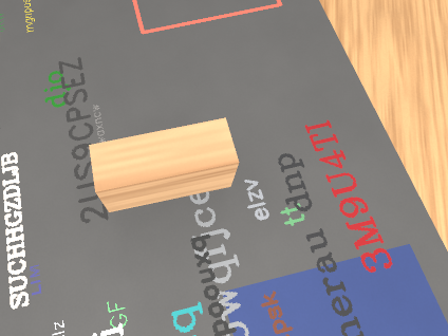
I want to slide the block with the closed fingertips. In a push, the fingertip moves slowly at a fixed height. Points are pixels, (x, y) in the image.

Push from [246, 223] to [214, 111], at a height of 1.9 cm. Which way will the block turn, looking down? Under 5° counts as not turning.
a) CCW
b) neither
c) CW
a
